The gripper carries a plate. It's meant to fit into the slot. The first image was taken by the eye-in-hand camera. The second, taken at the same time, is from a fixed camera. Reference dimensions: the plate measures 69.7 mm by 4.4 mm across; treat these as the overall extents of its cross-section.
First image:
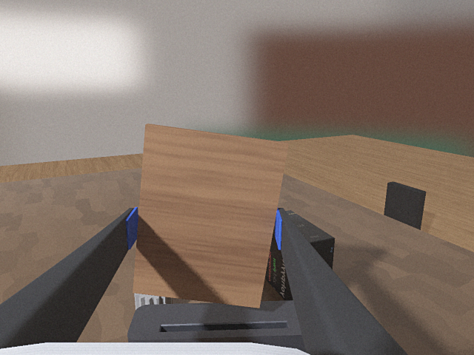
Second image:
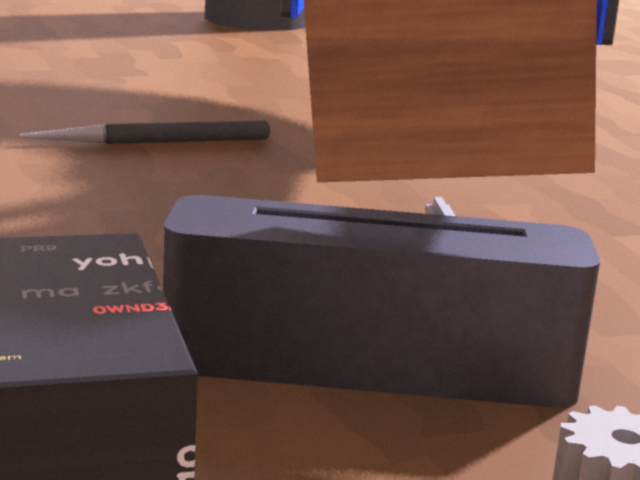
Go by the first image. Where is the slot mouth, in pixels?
[224, 326]
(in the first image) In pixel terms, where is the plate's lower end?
[196, 298]
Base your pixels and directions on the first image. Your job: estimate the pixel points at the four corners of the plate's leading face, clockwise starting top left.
[134, 288], [258, 303], [259, 308], [132, 293]
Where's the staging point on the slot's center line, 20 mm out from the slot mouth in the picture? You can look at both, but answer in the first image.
[224, 294]
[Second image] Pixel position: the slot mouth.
[389, 221]
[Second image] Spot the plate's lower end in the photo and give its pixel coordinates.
[454, 175]
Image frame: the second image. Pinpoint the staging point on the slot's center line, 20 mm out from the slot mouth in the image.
[396, 147]
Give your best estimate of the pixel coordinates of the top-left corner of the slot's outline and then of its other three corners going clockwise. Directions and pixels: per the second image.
[256, 207], [522, 229], [524, 235], [254, 213]
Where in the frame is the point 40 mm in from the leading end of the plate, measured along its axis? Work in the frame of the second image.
[448, 17]
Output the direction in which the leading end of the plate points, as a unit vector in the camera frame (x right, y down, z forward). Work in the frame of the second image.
[0.07, 0.94, 0.35]
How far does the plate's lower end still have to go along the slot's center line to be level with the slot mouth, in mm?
15.2 mm
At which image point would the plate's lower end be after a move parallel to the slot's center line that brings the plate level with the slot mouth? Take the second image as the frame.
[447, 231]
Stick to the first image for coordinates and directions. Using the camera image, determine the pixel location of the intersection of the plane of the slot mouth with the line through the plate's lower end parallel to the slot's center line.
[197, 322]
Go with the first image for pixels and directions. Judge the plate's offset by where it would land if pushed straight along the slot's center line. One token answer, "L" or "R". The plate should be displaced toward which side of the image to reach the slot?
R
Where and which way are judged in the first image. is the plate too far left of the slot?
yes
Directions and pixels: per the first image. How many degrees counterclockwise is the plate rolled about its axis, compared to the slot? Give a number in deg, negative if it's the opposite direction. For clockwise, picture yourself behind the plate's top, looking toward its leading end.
-3
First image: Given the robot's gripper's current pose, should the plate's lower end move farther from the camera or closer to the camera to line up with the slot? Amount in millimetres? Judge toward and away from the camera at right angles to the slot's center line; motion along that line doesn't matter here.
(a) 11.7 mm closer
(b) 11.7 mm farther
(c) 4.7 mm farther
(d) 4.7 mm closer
d
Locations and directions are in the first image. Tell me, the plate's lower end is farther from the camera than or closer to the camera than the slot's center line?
farther
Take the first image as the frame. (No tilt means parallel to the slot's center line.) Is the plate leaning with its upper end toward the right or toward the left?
Its upper end is leaning toward the right.
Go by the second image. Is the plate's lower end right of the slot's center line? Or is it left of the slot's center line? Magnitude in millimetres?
right, 15.3 mm
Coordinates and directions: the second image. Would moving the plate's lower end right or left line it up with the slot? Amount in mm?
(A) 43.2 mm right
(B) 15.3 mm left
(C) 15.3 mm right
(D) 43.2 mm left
B
